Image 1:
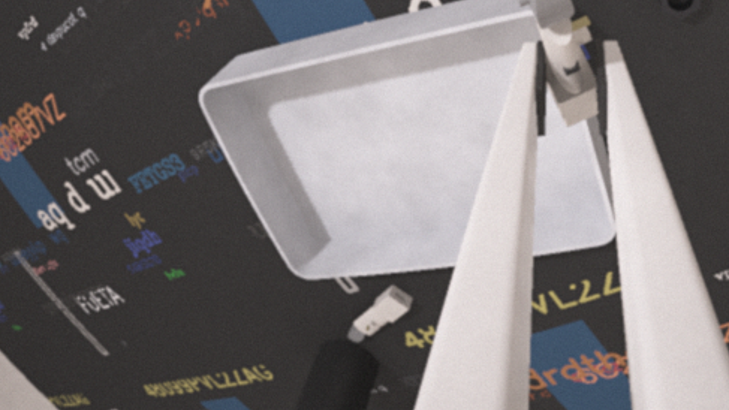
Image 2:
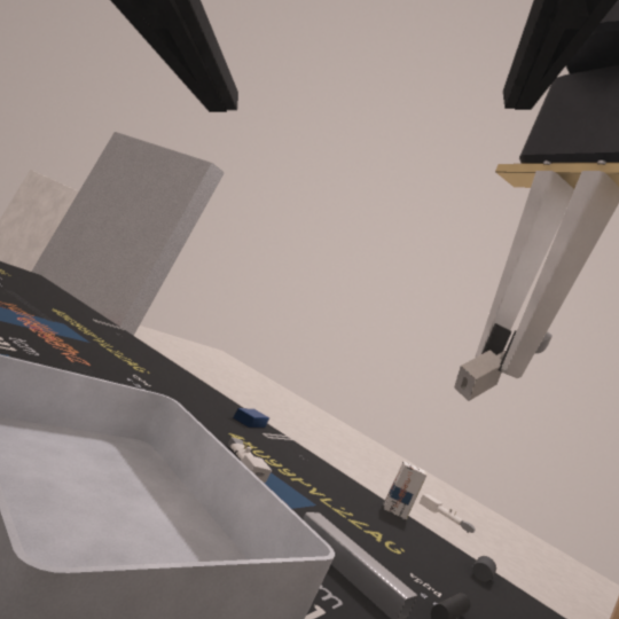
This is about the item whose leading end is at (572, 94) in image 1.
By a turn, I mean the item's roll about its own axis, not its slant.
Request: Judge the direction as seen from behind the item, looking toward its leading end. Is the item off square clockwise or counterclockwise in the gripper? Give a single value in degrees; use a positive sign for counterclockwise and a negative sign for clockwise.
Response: 23.1

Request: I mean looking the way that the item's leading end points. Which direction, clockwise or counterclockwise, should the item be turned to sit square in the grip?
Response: Clockwise

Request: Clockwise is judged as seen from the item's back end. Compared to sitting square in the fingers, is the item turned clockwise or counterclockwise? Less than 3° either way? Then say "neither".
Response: Counterclockwise

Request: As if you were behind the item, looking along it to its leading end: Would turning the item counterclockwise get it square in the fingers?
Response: No
